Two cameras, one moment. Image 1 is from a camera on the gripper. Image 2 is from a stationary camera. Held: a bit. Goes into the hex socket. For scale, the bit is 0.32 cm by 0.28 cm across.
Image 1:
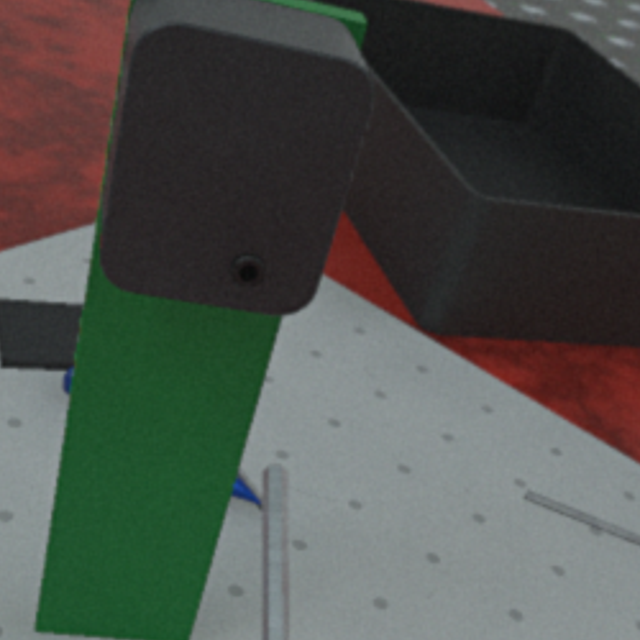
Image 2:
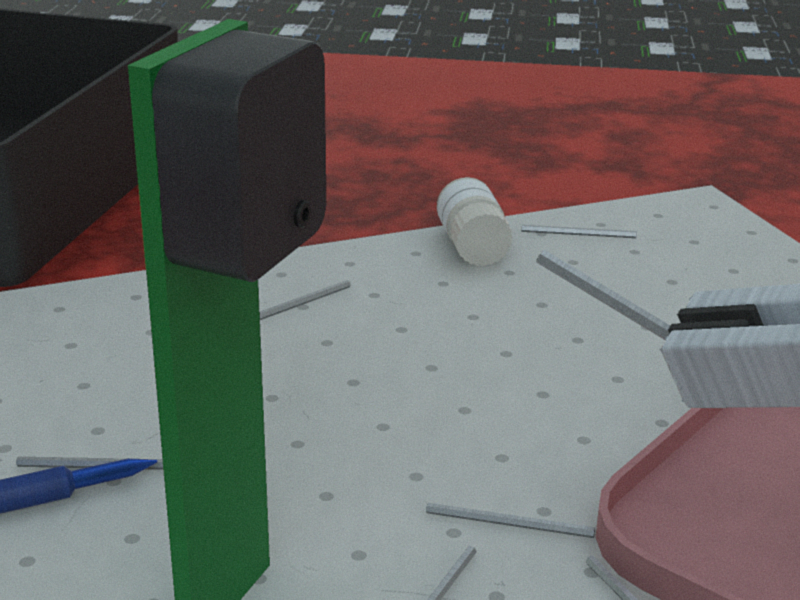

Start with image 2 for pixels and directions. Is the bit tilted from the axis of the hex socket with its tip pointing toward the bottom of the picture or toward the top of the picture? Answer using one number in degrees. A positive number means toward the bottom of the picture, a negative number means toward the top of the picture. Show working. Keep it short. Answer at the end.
Tip at (539, 255)
20 mm back along its center line: (623, 306)
If it were straight, that would be at (634, 275)
The difference has a component of 32.8 px toward the bottom of the picture
At about 4.96 px/mm, that's 32.8 / 4.96 = 6.6 mm
Its rear end leans asin(6.6 / 20) = 19° that way, so its tip points toward the top of the picture
Answer: -19
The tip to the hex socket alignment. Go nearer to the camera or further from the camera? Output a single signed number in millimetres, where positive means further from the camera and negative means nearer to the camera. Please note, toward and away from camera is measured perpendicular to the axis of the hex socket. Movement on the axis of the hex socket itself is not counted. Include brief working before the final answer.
Image 2: tip at (539, 255), hex socket at (305, 214)
Image 1: tip at (275, 469), hex socket at (248, 273)
Let g be the gap along the axis, d the offset away from image 2's camera, and s the offset downward in image 2
s ≈ -1.6 mm
In image 2 it looks 48.7 mm out along the axis: 0.9 g + 0.44 d = 48.7
In image 1 it looks -0.7 mm across the axis (right is positive): 0.66 d - 0.75 s = -0.7
Solving: g = 55.5 mm, d = -2.9 mm
Answer: 2.9
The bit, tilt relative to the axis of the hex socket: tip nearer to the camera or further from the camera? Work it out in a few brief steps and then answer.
If it were straight, the bit would be seen about 74° from end-on
It's seen about 84° from end-on
Its rear end leans 84 - 74 = 10° further from the camera, so its tip points nearer to the camera
Answer: Nearer
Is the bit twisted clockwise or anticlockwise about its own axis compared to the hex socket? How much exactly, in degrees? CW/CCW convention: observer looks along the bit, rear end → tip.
Can't tell exactly from this view: somewhere between 9° clockwise and 21° anticlockwise. I'd look again from closer, or from another side.
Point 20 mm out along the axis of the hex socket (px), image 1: (259, 337)
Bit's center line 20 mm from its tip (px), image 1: (275, 614)
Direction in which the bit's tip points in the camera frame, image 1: [0.00, -0.88, 0.47]
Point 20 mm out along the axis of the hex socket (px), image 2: (386, 231)
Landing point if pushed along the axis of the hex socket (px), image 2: (301, 206)
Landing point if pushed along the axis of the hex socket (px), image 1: (241, 257)
